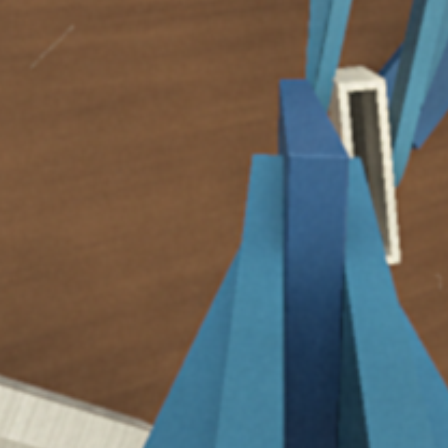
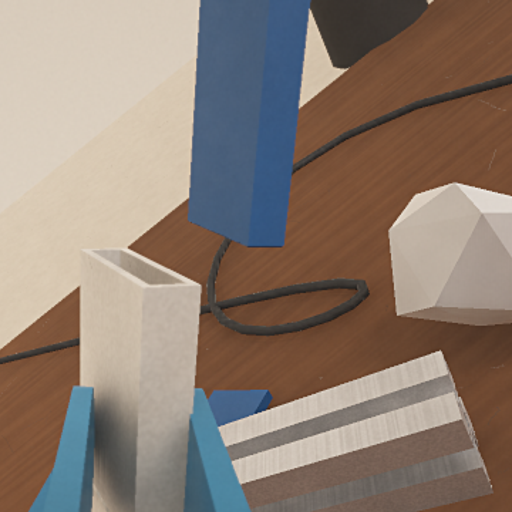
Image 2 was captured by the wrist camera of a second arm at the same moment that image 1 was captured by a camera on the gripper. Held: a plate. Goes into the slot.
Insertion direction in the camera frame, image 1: [0.01, -0.14, 0.99]
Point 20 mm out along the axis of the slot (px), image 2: [137, 110]
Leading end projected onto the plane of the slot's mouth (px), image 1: [290, 161]
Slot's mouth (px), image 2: [133, 264]
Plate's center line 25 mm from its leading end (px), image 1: [294, 191]
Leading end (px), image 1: [291, 165]
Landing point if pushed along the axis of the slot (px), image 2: [226, 265]
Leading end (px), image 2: [229, 232]
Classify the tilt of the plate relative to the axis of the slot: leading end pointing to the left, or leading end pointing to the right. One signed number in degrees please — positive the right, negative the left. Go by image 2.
0
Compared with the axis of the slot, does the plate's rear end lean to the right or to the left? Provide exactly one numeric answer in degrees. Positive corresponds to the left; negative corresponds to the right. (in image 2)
0
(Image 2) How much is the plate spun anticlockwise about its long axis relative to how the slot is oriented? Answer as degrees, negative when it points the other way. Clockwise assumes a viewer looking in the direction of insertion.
-7
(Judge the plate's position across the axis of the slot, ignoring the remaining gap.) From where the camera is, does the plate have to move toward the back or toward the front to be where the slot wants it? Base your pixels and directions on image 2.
front
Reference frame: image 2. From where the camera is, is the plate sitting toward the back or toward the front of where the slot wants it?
back
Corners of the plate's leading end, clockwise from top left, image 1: [279, 78], [307, 79], [302, 249], [274, 249]
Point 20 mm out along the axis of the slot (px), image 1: [381, 194]
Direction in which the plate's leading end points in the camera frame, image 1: [0.01, -0.15, 0.99]
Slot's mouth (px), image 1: [369, 174]
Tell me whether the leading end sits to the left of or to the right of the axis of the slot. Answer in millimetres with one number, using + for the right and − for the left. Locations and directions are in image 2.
13.3
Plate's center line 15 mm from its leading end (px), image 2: [238, 115]
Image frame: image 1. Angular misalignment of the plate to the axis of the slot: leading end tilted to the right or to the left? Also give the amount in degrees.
0°
